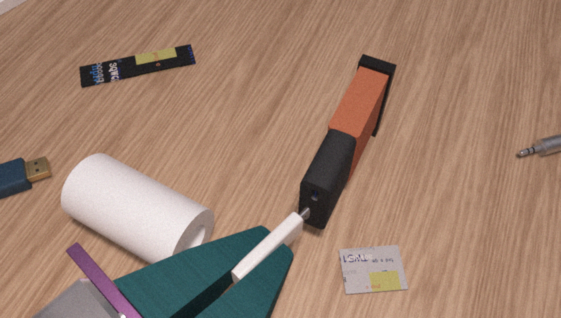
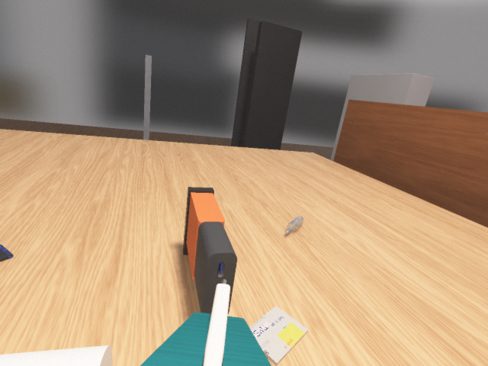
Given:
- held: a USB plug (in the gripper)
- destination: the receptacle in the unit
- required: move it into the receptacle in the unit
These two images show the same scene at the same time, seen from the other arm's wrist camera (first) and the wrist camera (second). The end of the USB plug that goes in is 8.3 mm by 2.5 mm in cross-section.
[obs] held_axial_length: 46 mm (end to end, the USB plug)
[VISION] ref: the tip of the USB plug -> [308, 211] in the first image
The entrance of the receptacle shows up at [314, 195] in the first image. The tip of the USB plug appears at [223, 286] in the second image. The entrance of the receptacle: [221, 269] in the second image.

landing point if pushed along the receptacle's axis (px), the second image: [220, 276]
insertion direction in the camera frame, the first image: [0.44, -0.75, 0.50]

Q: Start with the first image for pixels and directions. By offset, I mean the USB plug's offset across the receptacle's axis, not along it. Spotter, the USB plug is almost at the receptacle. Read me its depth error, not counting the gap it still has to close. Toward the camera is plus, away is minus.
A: -4.1 mm

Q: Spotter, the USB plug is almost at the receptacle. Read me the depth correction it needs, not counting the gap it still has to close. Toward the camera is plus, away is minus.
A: +4.1 mm

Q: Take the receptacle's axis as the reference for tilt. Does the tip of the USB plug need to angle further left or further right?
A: Further left

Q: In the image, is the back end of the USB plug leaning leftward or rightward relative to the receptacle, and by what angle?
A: Leftward, 18°
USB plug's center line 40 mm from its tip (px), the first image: [246, 271]
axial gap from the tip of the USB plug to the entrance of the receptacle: 0.71 cm
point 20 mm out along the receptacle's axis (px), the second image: [230, 298]
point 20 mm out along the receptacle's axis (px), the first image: [296, 230]
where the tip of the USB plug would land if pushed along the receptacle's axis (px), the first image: [314, 199]
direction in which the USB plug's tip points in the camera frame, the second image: [0.02, -0.29, 0.96]

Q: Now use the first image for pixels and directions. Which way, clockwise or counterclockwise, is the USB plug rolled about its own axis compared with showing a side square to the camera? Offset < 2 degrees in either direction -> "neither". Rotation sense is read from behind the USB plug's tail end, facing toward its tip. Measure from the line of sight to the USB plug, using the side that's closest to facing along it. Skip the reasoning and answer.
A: counterclockwise
